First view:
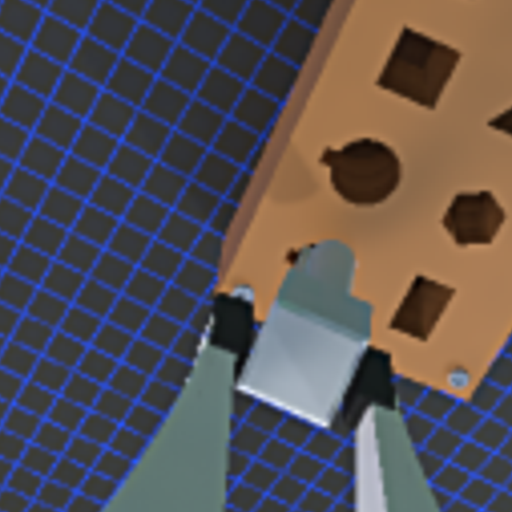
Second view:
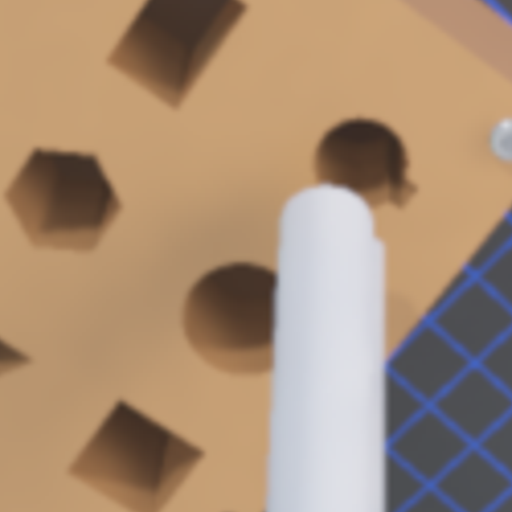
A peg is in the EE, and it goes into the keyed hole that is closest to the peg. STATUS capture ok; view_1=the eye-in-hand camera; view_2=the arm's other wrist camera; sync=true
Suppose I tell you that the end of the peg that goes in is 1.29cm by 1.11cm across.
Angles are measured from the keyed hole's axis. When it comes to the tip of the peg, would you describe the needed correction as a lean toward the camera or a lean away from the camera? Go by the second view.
Away
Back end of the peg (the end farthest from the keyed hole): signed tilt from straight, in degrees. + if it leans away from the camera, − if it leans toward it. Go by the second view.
19°
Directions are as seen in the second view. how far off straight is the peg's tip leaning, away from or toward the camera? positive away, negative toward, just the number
-19°
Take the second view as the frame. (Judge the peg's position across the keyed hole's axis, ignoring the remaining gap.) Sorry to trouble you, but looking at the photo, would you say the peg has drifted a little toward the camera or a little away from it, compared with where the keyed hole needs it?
away
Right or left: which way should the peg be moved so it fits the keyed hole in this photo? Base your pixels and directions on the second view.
right
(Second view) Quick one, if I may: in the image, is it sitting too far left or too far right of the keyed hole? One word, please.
left
